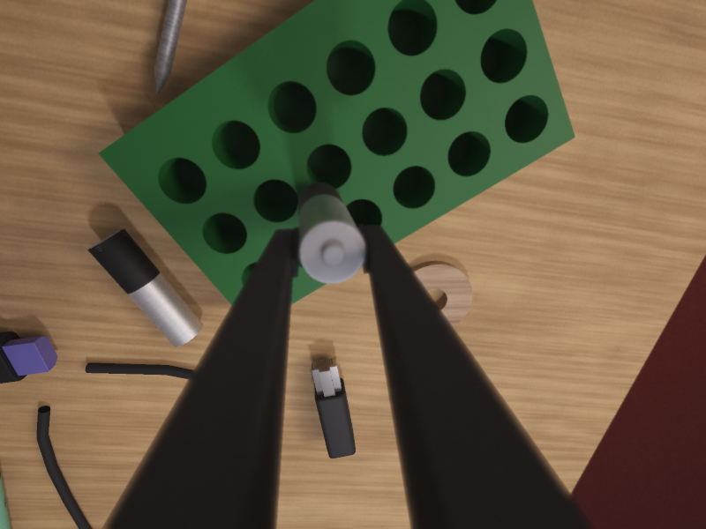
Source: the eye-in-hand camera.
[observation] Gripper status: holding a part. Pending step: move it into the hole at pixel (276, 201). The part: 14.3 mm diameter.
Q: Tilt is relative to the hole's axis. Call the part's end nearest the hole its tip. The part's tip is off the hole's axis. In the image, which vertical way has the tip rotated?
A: Down

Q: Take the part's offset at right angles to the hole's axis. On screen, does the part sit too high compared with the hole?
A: No

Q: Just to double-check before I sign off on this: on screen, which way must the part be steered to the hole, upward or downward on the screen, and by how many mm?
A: Upward, 1 mm

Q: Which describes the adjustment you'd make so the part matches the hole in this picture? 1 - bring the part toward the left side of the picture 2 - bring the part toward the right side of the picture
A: 1

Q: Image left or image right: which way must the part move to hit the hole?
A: Image left

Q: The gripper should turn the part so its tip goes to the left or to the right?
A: So the tip goes to the right.

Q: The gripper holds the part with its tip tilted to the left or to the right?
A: The tip is tilted to the left.
